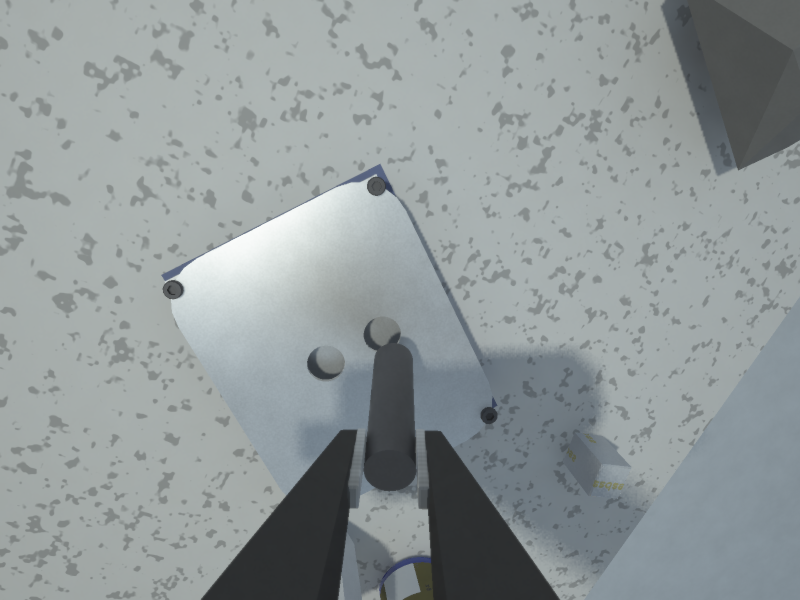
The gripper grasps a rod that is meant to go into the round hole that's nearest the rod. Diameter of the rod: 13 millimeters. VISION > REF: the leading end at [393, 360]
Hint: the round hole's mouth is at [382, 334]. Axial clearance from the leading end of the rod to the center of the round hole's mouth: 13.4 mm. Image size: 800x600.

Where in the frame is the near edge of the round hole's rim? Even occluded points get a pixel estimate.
[376, 317]

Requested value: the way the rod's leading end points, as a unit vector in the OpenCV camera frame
[0.01, -0.41, 0.91]

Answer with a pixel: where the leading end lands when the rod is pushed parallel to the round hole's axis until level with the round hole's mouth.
[389, 348]

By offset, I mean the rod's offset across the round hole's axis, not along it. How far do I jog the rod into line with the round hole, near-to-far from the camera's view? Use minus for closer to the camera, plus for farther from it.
-5.7 mm

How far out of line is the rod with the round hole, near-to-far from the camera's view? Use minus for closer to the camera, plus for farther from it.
+5.7 mm

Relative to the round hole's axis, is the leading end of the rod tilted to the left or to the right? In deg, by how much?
right, 11 degrees

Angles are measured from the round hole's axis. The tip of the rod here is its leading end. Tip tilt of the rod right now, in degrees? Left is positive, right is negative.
-11°

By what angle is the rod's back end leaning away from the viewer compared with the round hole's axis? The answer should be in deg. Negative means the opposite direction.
9

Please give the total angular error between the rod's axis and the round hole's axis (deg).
14 degrees
